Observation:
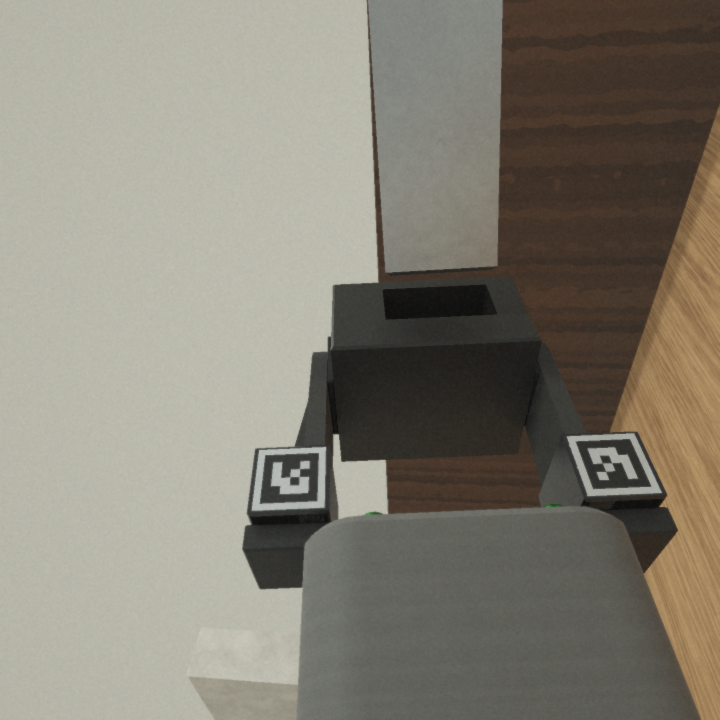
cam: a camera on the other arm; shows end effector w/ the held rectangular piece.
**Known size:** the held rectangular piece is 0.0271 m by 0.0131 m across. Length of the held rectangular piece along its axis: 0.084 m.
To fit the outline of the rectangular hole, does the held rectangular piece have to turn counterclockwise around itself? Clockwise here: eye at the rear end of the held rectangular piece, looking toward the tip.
yes
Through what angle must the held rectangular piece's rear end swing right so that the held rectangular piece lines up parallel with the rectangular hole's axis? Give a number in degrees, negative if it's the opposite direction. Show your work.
Tip at [439, 267]
50 mm back along its center line: [434, 43]
If it were straight, that would be at [452, 44]
The difference has a component of 18.8 px left
At about 4.84 px/mm, that's 18.8 / 4.84 = 3.9 mm
Its rear end leans asin(3.9 / 50) = 4° that way, so its tip points right
Answer: 4
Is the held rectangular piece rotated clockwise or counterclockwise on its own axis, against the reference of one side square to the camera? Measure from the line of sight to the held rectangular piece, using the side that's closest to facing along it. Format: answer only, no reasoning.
counterclockwise
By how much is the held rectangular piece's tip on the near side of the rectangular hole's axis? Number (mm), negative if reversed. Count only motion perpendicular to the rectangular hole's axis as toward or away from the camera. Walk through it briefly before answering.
Tip at [439, 267], rectangular hole at [437, 301]
Gap along the axis ≈ 9.8 mm
Pushed straight in, it lands at [437, 299]
Its miss has a component of 1.6 px to the far side
Scale that way ≈ 2.05 px/mm
Offset = 1.6 / 2.05 = 0.8 mm
Answer: -0.8
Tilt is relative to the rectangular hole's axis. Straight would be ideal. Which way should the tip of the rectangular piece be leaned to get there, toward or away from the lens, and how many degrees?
Away from the lens, 15°
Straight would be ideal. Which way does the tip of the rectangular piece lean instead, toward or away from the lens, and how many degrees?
Toward the lens, 15°
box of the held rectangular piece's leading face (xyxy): [390, 259, 491, 275]
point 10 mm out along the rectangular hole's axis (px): [439, 268]
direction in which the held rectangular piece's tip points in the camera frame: [0.08, 0.91, 0.40]
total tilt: 15 degrees
